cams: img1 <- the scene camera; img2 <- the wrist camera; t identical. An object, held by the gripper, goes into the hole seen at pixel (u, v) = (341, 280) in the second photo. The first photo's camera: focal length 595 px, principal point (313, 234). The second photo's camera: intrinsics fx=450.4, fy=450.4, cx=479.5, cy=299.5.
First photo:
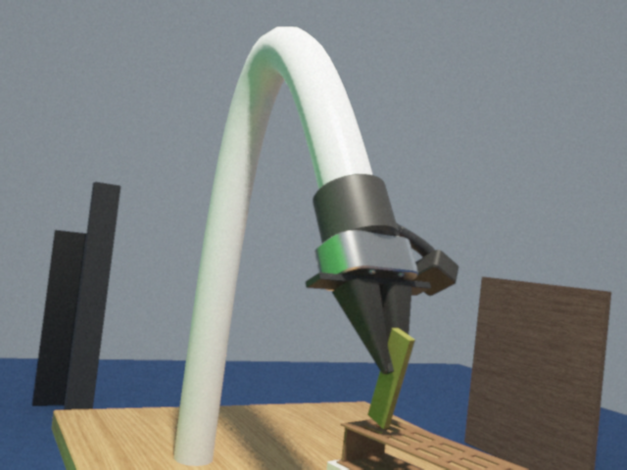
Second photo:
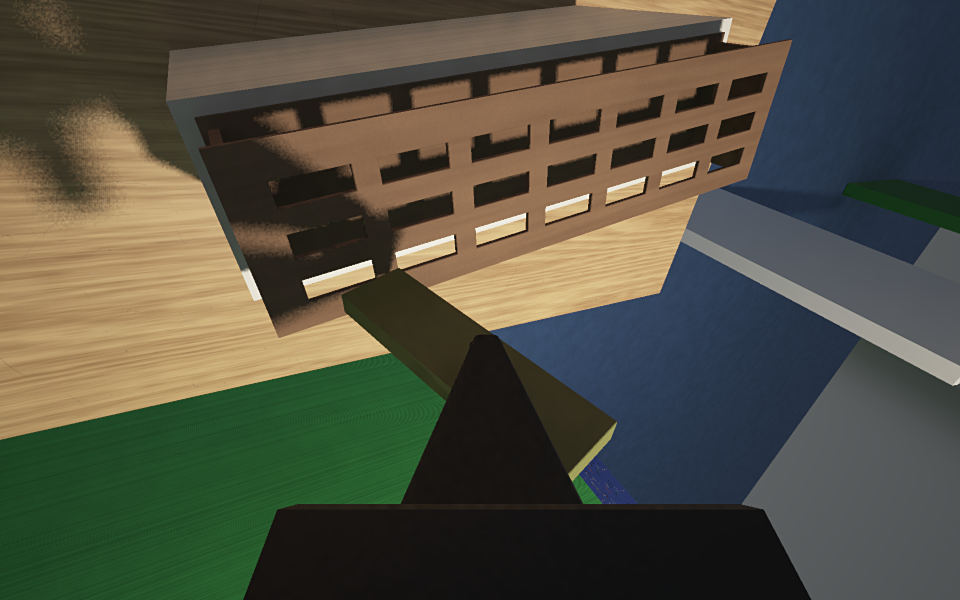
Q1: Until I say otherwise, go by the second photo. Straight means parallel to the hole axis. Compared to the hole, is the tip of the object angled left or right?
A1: Left.
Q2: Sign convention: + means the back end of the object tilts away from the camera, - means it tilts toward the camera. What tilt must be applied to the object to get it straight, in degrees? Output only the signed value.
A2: -8
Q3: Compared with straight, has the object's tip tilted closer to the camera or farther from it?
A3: Closer to the camera.
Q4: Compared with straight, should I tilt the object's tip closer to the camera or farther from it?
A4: Farther from the camera.
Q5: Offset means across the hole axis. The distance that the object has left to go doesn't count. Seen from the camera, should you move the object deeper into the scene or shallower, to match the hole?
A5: Shallower
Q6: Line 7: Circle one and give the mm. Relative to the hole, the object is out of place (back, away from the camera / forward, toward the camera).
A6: Back, away from the camera, 2.1 mm
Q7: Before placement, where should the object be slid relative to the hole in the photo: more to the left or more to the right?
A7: It should be slid more to the left.
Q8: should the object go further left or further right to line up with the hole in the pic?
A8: further left
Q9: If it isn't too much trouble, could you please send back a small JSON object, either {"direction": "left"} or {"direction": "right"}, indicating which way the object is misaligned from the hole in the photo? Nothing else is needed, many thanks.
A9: {"direction": "right"}
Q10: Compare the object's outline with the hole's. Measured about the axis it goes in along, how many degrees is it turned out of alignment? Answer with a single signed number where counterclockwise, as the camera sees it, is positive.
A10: -3 degrees
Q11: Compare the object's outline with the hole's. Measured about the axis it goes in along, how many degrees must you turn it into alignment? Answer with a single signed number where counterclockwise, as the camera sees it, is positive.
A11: +3 degrees
